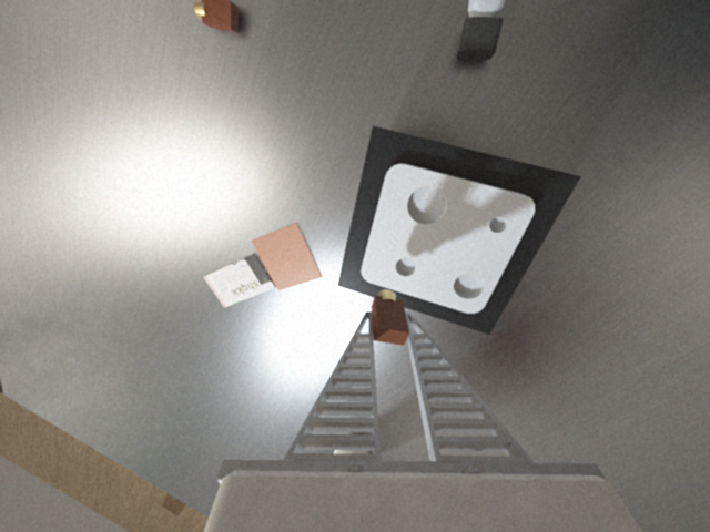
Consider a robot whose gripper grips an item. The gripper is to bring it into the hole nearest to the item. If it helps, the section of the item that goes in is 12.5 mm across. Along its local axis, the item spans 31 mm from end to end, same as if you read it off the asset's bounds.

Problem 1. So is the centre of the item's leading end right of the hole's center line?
no
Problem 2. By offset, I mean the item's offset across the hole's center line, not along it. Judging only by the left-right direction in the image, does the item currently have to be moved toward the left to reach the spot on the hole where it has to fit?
No
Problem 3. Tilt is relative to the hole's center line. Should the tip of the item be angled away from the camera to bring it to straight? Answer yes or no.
yes
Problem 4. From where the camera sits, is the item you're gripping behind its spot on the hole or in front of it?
Behind
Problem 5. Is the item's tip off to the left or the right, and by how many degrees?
The left, 13°
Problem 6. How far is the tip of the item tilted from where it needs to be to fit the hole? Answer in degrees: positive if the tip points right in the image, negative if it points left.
-13°
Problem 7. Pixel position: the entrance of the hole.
(405, 267)
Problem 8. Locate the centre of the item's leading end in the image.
(385, 297)
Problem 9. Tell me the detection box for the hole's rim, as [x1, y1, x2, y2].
[395, 257, 415, 276]
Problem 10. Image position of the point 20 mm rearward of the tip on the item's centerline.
(388, 321)
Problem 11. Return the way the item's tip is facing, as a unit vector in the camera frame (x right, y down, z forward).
[0.01, -0.55, 0.84]
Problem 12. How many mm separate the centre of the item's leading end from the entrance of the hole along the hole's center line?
25.4 mm
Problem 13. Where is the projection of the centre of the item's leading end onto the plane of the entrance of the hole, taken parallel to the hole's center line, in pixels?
(390, 279)
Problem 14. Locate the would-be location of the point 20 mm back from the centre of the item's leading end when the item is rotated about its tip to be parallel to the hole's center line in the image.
(381, 315)
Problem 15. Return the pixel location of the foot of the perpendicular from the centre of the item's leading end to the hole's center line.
(403, 284)
